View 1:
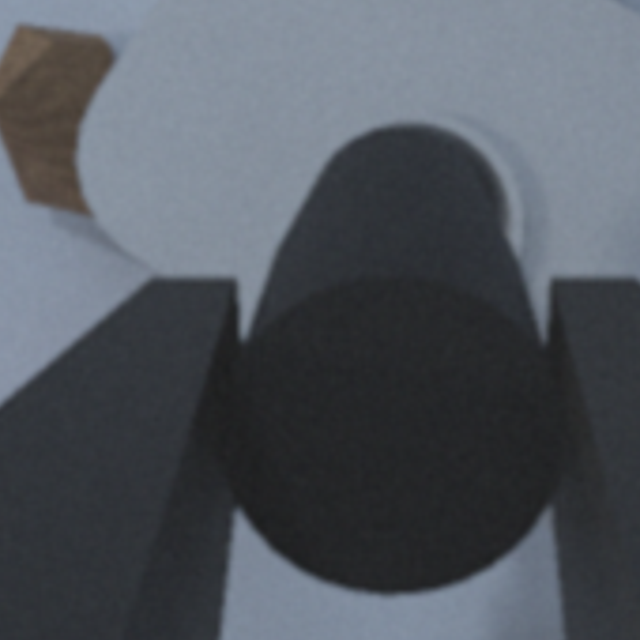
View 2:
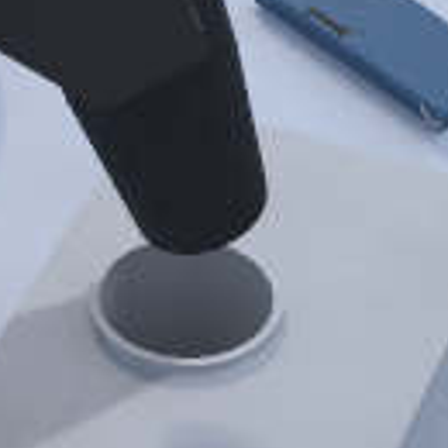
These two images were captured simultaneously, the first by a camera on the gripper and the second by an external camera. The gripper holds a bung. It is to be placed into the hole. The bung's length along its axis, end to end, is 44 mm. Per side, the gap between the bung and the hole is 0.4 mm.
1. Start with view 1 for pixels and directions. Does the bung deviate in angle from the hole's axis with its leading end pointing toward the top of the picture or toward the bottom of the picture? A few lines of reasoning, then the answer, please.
Leading end at (396, 210)
30 mm back along its center line: (394, 342)
If it were straight, that would be at (379, 217)
The difference has a component of 126.1 px toward the bottom of the picture
At about 14.38 px/mm, that's 126.1 / 14.38 = 8.8 mm
Its tail end leans asin(8.8 / 30) = 17° that way, so its leading end points toward the top of the picture
Answer: Up
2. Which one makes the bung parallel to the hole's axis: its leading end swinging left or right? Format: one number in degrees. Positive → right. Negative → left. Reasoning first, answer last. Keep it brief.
Leading end at (396, 210)
30 mm back along its center line: (394, 342)
If it were straight, that would be at (379, 217)
The difference has a component of 14.0 px right
At about 14.22 px/mm, that's 14.0 / 14.22 = 1.0 mm
Its tail end leans asin(1.0 / 30) = 2° that way, so its leading end points left
Answer: 2
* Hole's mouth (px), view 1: (409, 223)
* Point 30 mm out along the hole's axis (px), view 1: (398, 234)
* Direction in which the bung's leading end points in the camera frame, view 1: [0.00, -0.20, 0.98]
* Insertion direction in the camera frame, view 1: [0.03, 0.09, 1.00]
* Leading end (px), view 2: (201, 202)
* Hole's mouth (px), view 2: (186, 297)
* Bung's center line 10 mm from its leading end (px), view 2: (179, 143)
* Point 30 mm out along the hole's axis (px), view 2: (192, 98)
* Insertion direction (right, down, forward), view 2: [-0.05, 0.68, 0.73]
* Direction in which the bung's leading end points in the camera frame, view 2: [0.23, 0.59, 0.78]
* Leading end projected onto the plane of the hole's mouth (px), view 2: (198, 291)
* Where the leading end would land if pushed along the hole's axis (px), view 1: (402, 207)
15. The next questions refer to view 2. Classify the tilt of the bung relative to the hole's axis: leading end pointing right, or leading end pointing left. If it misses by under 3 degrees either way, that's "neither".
Right
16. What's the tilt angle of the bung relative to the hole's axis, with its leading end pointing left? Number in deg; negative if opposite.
-16
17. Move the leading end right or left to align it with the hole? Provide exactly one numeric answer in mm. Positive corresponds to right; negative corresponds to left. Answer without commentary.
-1.4
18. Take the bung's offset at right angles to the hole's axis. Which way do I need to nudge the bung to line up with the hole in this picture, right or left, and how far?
Left, 1.4 mm
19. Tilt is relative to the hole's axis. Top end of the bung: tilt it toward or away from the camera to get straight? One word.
away
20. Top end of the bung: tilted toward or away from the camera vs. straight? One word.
toward
